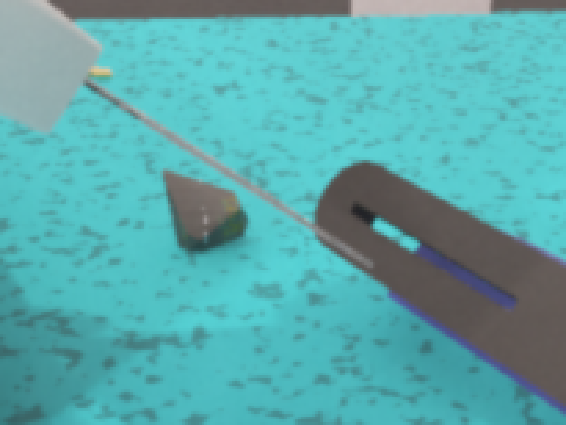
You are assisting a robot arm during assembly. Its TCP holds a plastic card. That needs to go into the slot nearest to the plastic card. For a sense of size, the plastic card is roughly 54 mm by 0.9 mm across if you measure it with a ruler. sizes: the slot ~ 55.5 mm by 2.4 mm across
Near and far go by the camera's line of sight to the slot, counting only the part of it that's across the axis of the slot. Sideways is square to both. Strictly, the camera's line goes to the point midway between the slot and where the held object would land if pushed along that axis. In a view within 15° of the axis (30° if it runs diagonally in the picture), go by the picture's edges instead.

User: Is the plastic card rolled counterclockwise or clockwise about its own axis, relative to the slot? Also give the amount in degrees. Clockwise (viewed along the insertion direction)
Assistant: 0°
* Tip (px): [298, 217]
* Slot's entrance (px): [426, 252]
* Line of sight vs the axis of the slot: 48°
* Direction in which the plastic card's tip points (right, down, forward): [0.68, 0.45, 0.58]
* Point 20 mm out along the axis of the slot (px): [361, 209]
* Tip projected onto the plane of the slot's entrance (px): [401, 281]
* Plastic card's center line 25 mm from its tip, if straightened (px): [203, 156]
